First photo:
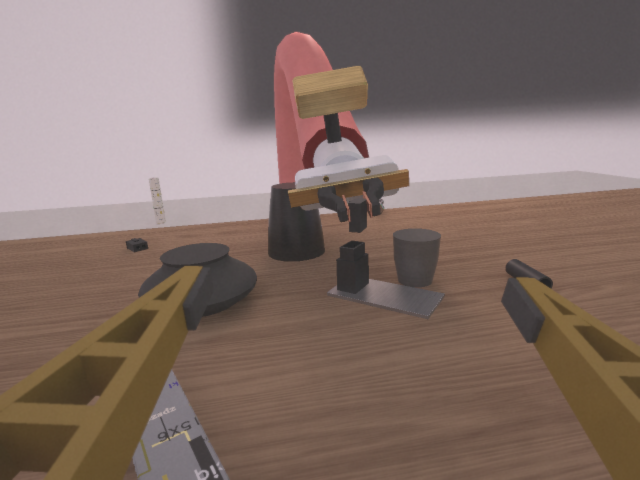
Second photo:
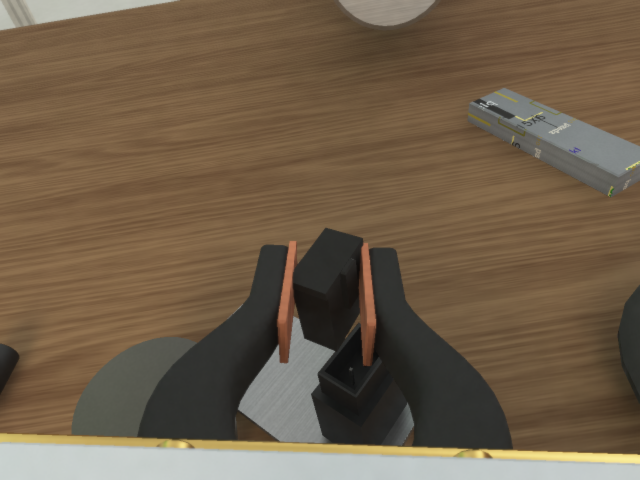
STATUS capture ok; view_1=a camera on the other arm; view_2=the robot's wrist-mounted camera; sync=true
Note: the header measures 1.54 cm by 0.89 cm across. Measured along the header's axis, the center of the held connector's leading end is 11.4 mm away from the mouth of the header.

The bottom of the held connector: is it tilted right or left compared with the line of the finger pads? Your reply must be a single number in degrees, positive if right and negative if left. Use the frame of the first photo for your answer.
-7
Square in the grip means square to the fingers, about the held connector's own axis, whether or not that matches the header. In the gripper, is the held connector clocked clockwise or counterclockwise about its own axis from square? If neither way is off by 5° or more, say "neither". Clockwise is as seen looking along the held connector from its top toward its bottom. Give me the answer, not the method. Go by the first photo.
Clockwise
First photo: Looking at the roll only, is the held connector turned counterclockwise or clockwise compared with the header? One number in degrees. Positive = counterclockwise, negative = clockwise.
8
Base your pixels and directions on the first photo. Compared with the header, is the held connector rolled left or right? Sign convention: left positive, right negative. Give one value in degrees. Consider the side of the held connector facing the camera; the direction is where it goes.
-8
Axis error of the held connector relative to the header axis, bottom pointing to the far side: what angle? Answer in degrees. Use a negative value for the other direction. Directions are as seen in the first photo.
0
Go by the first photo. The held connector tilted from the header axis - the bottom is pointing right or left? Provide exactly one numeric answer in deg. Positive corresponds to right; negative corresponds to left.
0
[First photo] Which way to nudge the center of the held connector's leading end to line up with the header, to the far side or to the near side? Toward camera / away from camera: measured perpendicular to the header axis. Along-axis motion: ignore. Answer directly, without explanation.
Far side
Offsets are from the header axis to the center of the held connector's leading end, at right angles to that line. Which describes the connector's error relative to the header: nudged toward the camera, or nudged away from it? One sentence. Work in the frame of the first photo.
It's nudged toward the camera.
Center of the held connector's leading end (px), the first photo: (358, 229)
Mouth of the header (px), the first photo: (352, 244)
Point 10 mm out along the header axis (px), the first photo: (352, 231)
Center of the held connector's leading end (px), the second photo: (336, 320)
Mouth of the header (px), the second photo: (357, 356)
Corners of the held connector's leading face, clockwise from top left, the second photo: (334, 292), (366, 303), (337, 352), (304, 339)
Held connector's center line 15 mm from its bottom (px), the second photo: (328, 278)
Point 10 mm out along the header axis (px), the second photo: (354, 332)
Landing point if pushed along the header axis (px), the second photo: (340, 348)
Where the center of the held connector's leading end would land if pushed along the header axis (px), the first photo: (358, 245)
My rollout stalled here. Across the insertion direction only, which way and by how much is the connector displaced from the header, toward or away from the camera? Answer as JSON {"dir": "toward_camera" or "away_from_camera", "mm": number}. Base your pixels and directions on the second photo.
{"dir": "away_from_camera", "mm": 3.0}
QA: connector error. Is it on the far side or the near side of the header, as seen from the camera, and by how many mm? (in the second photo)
Far side, 3.0 mm
